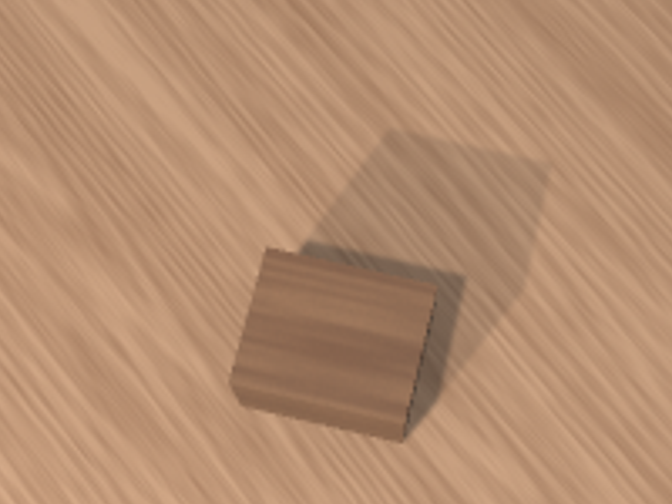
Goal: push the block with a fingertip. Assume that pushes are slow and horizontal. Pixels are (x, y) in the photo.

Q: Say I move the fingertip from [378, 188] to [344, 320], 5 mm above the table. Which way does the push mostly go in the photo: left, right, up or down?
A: down

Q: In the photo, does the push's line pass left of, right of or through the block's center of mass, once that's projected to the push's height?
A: Through it

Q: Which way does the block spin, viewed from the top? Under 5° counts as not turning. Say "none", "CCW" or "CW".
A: none
